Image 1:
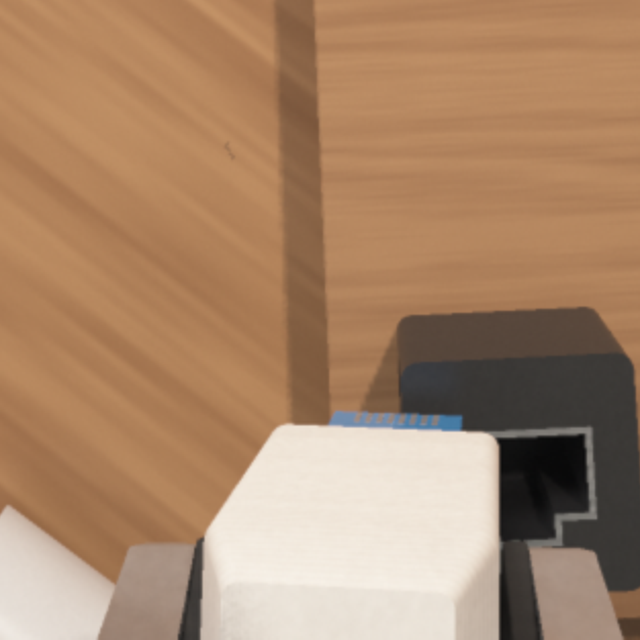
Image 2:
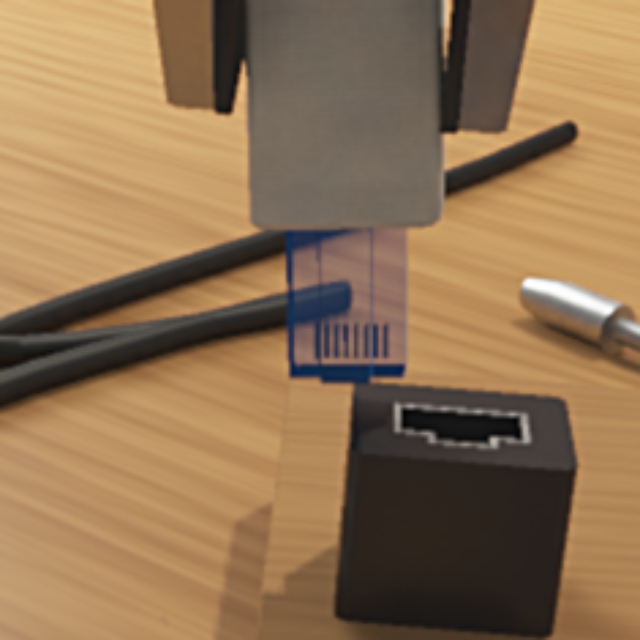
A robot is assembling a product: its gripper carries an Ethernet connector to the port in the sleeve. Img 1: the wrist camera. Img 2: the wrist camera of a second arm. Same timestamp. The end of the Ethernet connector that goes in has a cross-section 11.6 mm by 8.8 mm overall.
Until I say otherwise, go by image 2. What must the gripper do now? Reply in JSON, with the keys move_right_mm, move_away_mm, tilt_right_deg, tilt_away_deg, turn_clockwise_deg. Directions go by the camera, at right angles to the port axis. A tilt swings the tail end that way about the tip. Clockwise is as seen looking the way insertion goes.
{"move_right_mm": 11.7, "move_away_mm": -3.4, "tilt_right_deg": 6, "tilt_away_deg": -5, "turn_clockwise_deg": -3}
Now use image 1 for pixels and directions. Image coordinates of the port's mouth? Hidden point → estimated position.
[523, 476]
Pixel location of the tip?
[398, 451]
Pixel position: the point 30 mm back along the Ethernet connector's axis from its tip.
[364, 569]
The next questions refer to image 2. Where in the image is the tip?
[348, 371]
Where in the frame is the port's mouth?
[461, 423]
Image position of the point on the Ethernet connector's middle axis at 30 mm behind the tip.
[346, 58]
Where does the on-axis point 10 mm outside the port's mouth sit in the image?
[473, 325]
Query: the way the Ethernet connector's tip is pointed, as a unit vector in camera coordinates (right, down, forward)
[0.04, 0.91, 0.41]
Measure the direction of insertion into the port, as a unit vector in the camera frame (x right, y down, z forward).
[-0.05, 0.87, 0.49]
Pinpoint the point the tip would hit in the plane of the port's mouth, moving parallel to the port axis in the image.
[346, 401]
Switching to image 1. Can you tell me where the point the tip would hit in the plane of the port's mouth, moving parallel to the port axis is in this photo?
[397, 439]
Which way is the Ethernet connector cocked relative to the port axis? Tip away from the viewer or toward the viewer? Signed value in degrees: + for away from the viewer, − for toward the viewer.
6
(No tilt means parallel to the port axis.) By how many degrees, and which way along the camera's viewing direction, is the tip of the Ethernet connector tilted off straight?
6° away from the camera
